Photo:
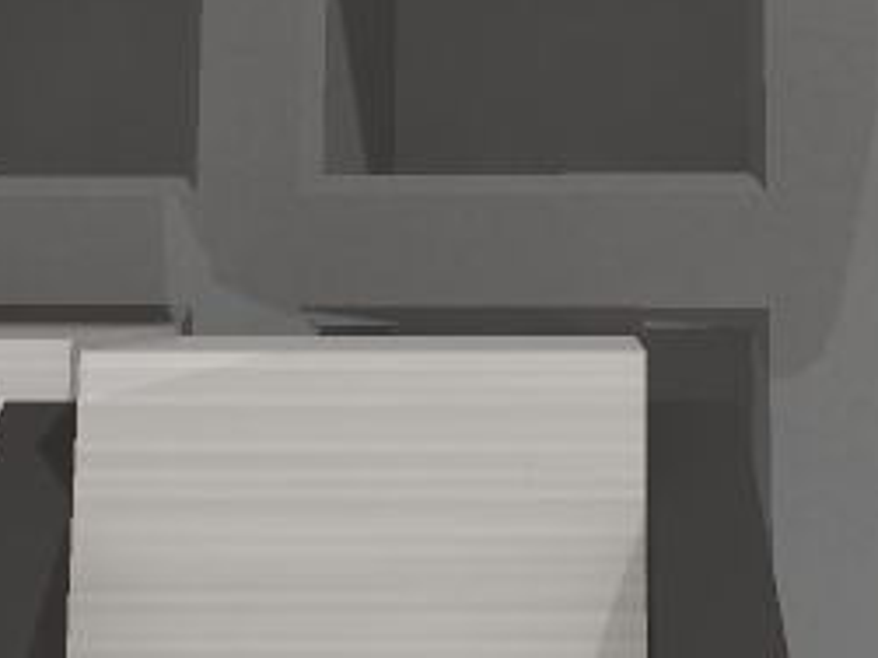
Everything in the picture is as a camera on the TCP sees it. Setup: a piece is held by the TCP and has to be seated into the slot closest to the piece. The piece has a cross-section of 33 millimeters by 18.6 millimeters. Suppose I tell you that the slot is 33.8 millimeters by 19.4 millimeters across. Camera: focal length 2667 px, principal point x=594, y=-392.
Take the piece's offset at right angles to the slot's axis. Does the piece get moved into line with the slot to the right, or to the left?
right
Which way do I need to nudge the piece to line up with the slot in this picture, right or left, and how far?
Right, 7.1 mm
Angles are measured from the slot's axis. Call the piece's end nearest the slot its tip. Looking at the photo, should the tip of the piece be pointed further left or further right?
It should be pointed further right.
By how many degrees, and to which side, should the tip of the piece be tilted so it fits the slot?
12° to the right
